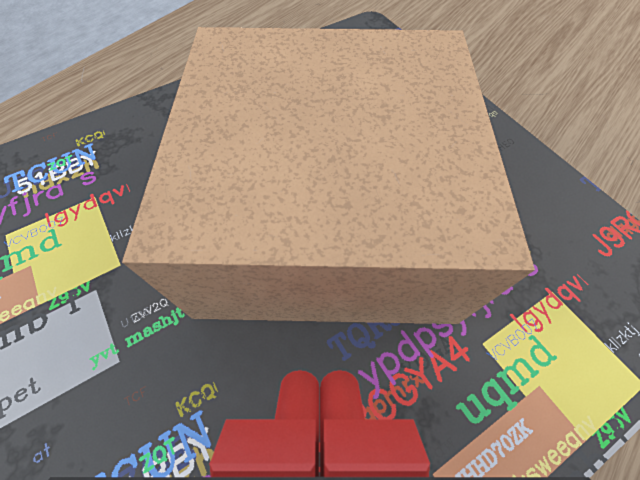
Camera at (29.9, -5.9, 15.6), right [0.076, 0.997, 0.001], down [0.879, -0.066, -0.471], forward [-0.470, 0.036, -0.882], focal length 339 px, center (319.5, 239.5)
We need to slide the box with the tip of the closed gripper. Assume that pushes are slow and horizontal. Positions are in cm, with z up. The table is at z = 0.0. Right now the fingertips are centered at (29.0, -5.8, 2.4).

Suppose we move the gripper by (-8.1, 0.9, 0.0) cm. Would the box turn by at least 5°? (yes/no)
no

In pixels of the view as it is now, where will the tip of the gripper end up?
(326, 202)

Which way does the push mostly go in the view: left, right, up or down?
up
